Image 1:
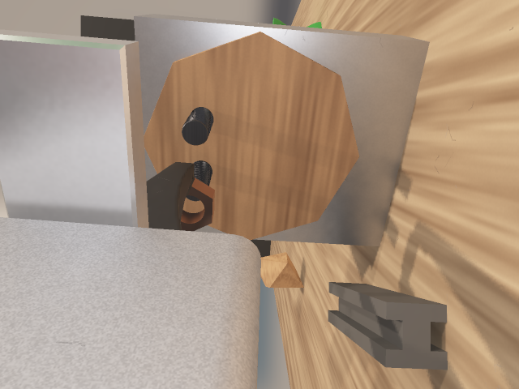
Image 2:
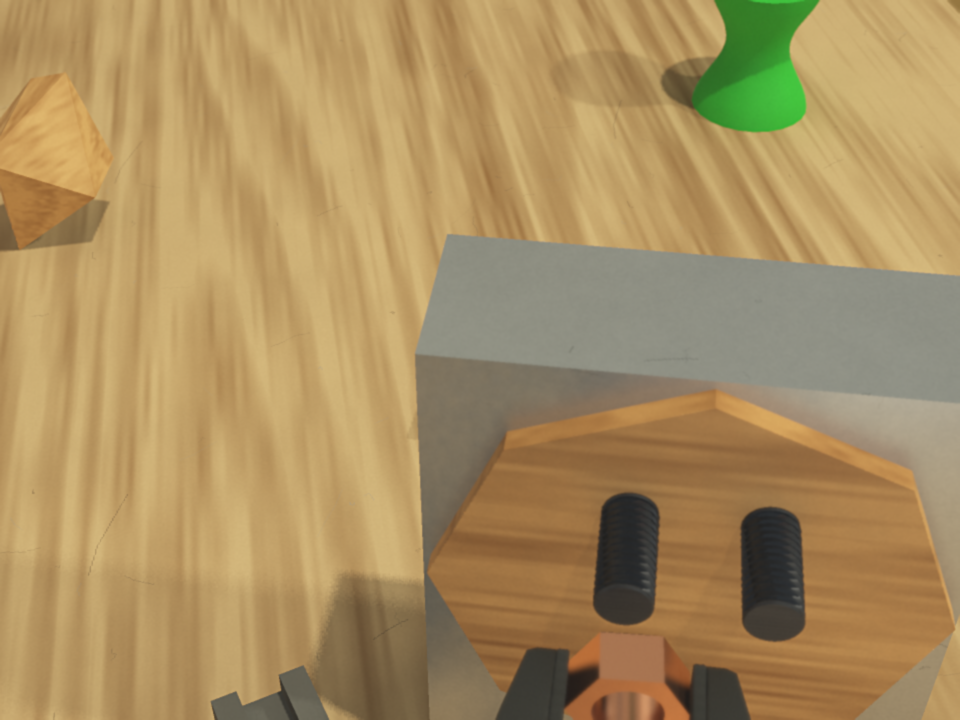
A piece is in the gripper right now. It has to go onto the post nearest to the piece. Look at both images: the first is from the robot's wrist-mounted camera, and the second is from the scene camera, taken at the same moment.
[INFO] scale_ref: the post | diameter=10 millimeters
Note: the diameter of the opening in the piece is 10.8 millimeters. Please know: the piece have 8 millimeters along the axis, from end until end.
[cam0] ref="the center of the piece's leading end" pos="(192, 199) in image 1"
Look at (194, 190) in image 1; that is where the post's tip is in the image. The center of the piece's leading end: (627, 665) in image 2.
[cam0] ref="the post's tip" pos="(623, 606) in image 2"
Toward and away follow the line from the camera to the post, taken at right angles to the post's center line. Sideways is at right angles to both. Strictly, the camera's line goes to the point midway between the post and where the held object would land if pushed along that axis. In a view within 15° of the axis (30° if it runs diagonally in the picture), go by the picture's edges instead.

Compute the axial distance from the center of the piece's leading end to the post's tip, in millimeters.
10.6 mm
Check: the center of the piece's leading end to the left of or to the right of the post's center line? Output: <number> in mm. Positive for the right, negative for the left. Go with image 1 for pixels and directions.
+0.3
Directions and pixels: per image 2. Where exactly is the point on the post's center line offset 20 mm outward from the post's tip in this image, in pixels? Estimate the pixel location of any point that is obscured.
(615, 714)
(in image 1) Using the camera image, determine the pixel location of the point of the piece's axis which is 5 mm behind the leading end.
(190, 205)
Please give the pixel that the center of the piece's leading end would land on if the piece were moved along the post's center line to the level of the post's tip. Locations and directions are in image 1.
(196, 187)
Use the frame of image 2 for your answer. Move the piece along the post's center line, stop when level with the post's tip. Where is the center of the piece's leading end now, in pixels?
(631, 610)
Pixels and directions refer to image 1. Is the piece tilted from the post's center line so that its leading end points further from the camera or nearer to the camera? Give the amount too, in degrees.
further, 3°
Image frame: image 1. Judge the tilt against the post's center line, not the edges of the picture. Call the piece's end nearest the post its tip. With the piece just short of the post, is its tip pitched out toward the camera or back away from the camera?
Back away from the camera
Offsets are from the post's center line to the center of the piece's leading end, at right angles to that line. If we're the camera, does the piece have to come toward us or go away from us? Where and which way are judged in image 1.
away from us
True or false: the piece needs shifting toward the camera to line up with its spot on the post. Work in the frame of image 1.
False
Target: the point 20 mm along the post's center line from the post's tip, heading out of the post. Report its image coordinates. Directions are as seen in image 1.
(186, 215)
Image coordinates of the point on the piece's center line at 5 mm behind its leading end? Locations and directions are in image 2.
(627, 693)
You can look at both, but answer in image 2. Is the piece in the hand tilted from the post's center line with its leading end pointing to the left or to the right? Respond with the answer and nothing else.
left
